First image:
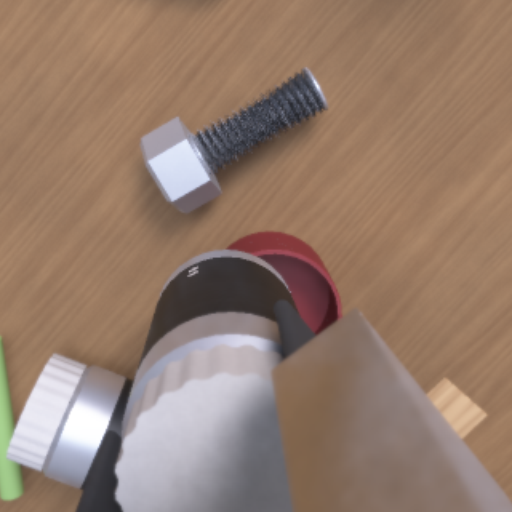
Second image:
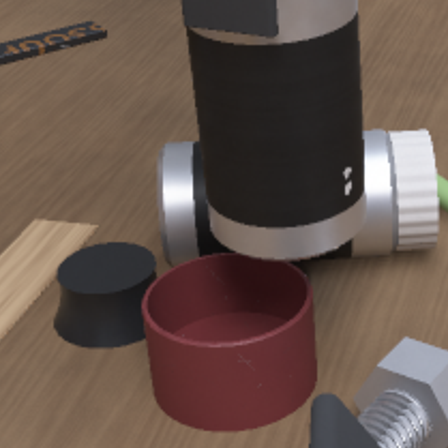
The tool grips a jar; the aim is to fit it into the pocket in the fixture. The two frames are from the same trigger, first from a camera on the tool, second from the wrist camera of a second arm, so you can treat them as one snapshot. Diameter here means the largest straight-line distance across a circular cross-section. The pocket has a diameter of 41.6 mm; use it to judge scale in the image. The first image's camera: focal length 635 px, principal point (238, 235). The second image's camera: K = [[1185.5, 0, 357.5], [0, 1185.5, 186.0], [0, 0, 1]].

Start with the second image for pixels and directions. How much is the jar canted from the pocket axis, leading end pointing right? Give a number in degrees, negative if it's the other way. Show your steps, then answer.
Leading end at (289, 222)
30 mm back along its center line: (280, 115)
If it were straight, that would be at (281, 113)
The difference has a component of 1.7 px left
At about 4.2 px/mm, that's 1.7 / 4.2 = 0.4 mm
Its rear end leans asin(0.4 / 30) = 1° that way, so its leading end points right
=> 1
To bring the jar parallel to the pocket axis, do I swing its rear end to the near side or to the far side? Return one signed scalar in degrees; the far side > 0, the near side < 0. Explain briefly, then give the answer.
Leading end at (289, 222)
30 mm back along its center line: (280, 115)
If it were straight, that would be at (281, 113)
The difference has a component of 1.8 px to the near side
At about 1.73 px/mm, that's 1.8 / 1.73 = 1.0 mm
Its rear end leans asin(1.0 / 30) = 2° that way, so its leading end points to the far side
=> 2
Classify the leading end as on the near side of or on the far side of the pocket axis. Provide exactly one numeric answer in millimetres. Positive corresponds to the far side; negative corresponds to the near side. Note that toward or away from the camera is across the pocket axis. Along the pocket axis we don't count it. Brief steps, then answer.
The second image: leading end at (289, 222), pocket at (227, 295)
The first image: leading end at (225, 315), pocket at (273, 316)
Let g be the gap along the axis, d the offset away from the second image's camera, and s the offset to the right in the second image
s ≈ 17.1 mm
In the second image it looks 16.5 mm out along the axis: 0.84 g + 0.54 d - 0.02 s = 16.5
In the first image it looks -2.7 mm out along the axis: 0.35 g + 0.8 d - 0.49 s = -2.7
Solving: g = 21.5 mm, d = -2.3 mm
=> -2.3
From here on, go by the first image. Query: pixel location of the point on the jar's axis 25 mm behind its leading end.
(227, 347)
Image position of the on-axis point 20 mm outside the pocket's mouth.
(277, 340)
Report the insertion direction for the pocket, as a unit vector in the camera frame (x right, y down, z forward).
[-0.01, -0.22, 0.97]
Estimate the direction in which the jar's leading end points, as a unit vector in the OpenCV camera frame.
[-0.04, -0.20, 0.98]
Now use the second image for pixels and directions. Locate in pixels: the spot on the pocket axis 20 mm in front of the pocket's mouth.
(221, 228)
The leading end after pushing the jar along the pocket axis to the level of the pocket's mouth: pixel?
(293, 294)
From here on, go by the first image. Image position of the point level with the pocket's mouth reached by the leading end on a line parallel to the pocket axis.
(226, 292)
